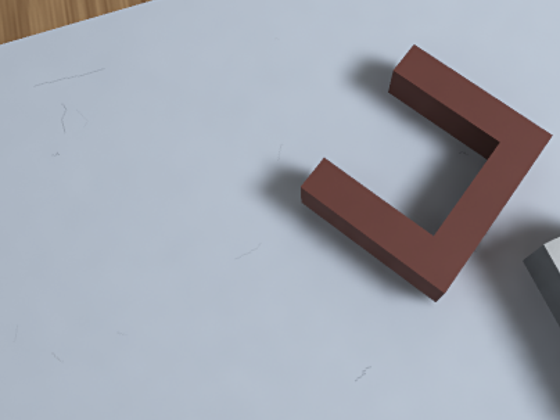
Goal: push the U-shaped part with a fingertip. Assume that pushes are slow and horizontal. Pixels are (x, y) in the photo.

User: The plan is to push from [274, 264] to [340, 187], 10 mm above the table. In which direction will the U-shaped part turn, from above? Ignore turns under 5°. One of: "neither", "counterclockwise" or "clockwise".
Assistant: clockwise
